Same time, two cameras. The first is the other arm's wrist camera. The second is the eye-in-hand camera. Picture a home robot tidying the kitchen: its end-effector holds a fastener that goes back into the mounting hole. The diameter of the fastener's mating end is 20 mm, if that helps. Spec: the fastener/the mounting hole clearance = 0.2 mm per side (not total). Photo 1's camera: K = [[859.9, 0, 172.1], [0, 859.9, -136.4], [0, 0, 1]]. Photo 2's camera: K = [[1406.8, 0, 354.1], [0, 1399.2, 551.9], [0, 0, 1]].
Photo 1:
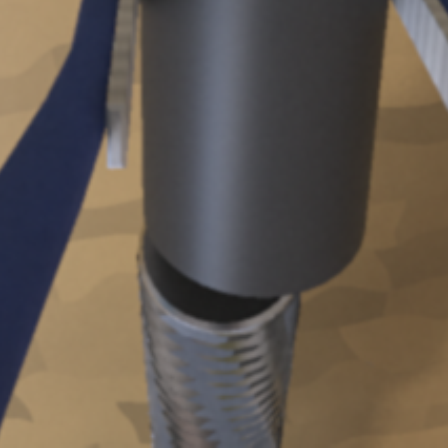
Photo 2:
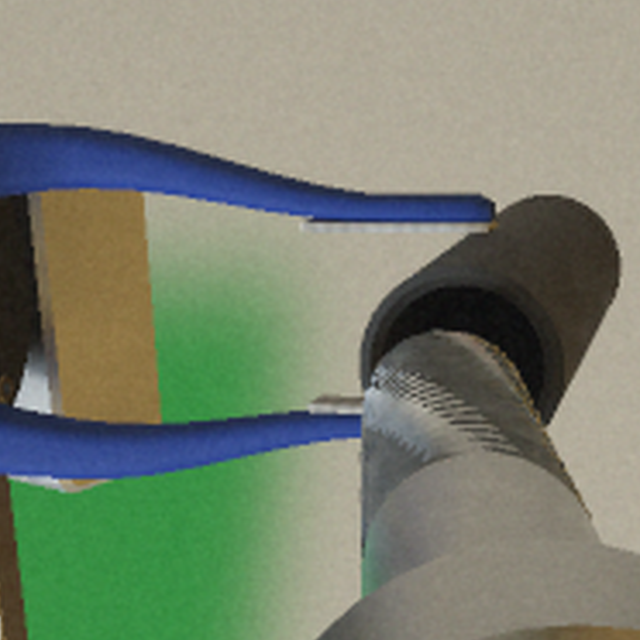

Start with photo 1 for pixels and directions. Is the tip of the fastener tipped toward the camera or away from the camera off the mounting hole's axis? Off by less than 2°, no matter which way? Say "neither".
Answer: toward

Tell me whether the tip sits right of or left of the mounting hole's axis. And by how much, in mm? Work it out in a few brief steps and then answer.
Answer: Tip at [220, 244], mounting hole at [253, 205]
Gap along the axis ≈ 4.7 mm
Pushed straight in, it lands at [220, 213]
Its miss has a component of 32.0 px left
Scale that way ≈ 8.73 px/mm
Offset = 32.0 / 8.73 = 3.7 mm
Answer: left, 3.7 mm

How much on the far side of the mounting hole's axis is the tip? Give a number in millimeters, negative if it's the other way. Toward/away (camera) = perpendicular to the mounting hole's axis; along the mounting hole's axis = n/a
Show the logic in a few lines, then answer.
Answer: Photo 1: tip at [220, 244], mounting hole at [253, 205]
Photo 2: tip at [443, 409], mounting hole at [460, 369]
Let g be the gap along the axis, d the offset away from photo 1's camera, and s the offset to the right in photo 1
s ≈ -3.7 mm
In photo 1 it looks 4.5 mm out along the axis: 0.74 g - 0.68 d - 0.02 s = 4.5
In photo 2 it looks 1.5 mm across the axis (right is positive): 0.7 d - 0.71 s = 1.5
Solving: g = 4.5 mm, d = -1.6 mm
Answer: -1.6
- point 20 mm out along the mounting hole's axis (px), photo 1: [247, 333]
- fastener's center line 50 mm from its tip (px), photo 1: [216, 429]
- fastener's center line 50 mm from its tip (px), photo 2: [473, 538]
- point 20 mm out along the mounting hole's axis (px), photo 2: [425, 410]
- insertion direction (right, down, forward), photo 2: [0.26, -0.34, 0.91]
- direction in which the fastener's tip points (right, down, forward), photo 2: [0.01, -0.32, 0.95]
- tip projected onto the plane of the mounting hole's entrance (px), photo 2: [450, 399]

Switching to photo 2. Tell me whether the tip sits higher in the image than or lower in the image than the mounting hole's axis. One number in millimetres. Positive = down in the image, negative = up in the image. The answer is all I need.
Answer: 3.8
